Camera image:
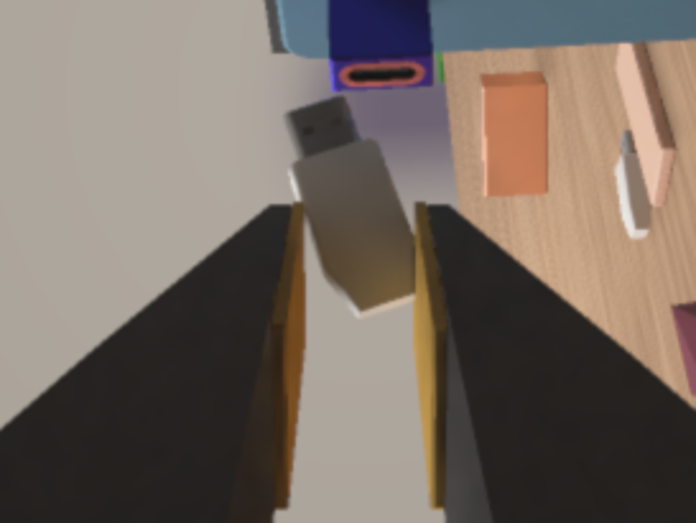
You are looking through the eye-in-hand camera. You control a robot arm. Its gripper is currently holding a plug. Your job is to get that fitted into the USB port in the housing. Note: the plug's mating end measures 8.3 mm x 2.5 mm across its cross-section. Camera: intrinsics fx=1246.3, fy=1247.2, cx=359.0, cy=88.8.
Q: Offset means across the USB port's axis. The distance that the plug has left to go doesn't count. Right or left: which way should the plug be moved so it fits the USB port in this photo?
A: right
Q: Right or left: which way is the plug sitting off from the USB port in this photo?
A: left
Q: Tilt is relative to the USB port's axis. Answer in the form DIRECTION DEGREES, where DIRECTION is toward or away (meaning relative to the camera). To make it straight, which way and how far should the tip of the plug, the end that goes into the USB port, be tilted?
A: away 14
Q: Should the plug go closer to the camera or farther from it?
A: Closer
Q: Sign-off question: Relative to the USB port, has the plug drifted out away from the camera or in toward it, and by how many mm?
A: Out away from the camera, 1 mm
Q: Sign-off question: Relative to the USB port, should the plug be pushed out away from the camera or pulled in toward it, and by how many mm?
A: In toward the camera, 1 mm
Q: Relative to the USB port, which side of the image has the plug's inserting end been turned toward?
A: Left
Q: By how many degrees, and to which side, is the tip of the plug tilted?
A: 17° to the left
